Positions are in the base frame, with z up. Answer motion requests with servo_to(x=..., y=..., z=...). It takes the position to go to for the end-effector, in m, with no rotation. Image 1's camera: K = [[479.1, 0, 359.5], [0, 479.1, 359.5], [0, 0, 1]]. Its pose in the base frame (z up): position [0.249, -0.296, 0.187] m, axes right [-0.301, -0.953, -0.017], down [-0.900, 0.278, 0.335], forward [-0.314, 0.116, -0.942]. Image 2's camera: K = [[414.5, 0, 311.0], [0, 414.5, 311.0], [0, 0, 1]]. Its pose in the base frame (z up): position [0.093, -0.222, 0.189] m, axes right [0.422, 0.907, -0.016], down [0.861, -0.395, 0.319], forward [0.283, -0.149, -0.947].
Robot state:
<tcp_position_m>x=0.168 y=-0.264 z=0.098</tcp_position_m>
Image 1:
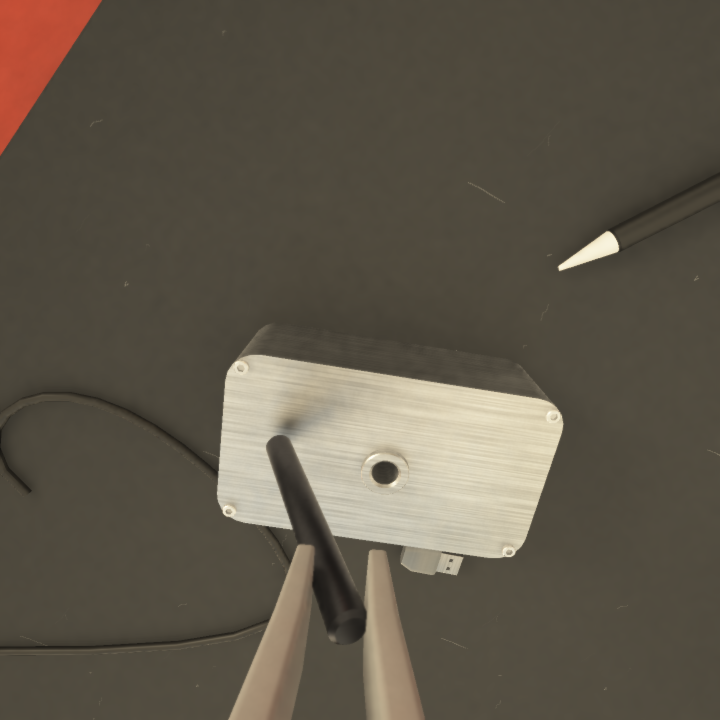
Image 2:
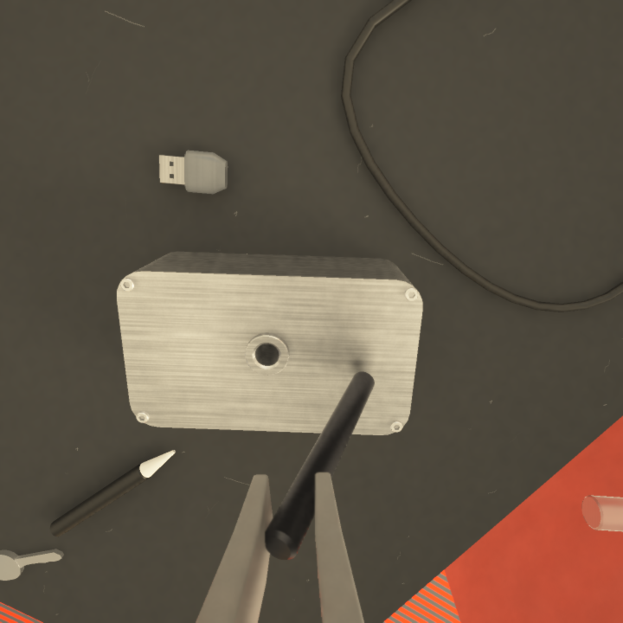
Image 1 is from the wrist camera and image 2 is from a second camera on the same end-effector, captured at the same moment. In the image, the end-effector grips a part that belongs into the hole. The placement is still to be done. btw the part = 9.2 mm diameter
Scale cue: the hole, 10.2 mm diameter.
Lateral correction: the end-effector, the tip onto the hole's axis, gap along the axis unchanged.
servo_to(x=0.143, y=-0.297, z=0.098)

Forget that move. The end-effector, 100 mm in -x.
servo_to(x=0.068, y=-0.264, z=0.098)
